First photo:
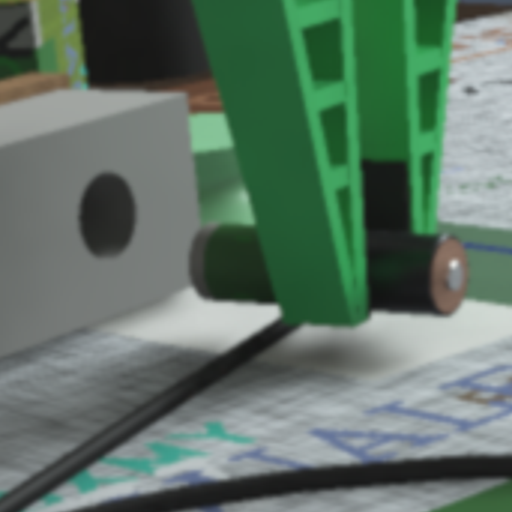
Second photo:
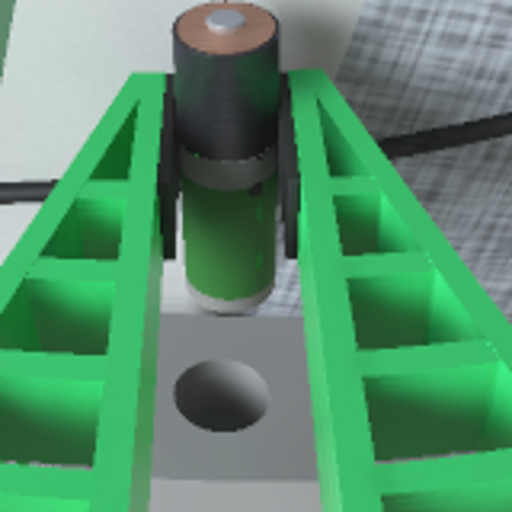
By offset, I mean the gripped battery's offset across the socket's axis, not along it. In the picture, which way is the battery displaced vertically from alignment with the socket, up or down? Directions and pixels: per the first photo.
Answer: Down

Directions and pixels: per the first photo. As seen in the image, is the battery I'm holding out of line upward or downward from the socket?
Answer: downward

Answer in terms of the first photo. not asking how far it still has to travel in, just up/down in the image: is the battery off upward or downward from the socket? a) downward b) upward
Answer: a

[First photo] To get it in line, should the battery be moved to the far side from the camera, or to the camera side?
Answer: To the camera side, 2.0 mm.

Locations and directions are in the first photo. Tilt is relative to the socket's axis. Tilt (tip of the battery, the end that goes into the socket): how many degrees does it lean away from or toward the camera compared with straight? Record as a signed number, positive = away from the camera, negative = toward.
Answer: -5°

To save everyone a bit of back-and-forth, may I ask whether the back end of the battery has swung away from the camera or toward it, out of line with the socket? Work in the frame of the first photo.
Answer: Away

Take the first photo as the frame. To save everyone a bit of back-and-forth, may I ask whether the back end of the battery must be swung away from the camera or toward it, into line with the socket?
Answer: Toward
